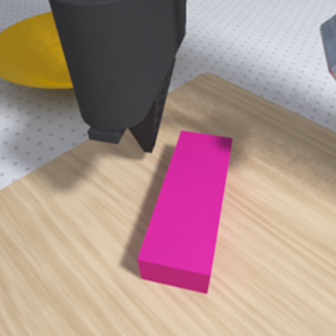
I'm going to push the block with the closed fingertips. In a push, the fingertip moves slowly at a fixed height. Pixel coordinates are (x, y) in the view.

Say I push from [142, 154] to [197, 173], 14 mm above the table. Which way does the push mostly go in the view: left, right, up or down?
right

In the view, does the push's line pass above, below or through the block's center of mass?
Above it

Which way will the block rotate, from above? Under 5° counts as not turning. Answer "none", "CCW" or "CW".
CW
